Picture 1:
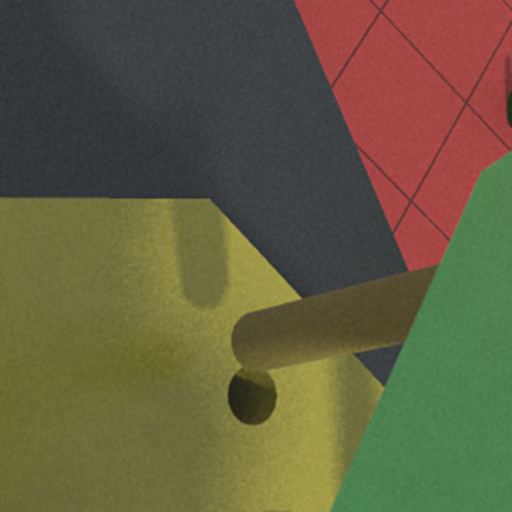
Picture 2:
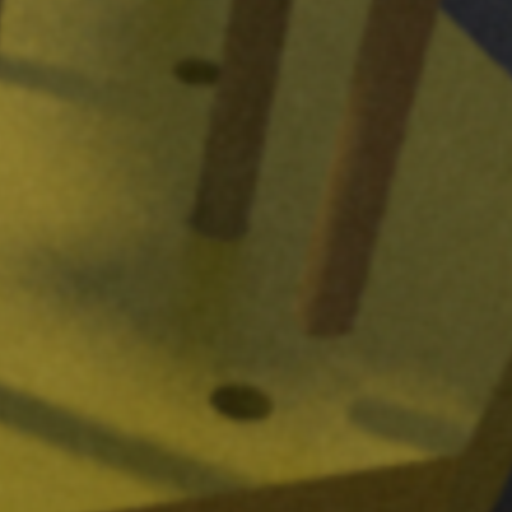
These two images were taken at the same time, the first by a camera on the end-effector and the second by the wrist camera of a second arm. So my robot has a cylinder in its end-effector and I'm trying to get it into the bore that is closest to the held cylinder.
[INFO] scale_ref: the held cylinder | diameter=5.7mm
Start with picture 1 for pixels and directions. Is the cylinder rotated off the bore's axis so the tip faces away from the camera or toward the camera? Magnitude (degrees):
2° away
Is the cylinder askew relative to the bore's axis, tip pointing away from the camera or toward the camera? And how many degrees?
2° away
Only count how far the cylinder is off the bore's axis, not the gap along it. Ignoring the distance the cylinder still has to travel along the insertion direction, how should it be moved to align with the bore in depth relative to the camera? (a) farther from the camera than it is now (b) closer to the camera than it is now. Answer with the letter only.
a
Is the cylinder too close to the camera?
Yes.
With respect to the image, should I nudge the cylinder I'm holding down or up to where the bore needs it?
down
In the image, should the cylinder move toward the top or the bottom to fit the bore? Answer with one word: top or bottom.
bottom
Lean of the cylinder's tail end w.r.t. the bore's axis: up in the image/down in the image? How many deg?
1° up
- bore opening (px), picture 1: (252, 395)
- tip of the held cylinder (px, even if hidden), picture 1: (254, 342)
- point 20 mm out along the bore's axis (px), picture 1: (377, 378)
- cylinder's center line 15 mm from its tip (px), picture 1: (345, 321)
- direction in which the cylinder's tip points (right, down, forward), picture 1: [-0.62, 0.26, 0.74]
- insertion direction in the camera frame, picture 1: [-0.65, 0.24, 0.72]
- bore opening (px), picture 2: (241, 402)
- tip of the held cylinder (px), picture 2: (321, 323)
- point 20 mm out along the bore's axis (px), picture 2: (279, 223)
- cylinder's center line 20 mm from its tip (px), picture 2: (370, 137)
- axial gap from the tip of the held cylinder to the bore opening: 7.9 mm
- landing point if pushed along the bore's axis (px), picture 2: (306, 392)
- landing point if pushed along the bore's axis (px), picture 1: (208, 350)
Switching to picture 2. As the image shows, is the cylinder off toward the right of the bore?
Yes
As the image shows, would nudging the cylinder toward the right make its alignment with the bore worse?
Yes
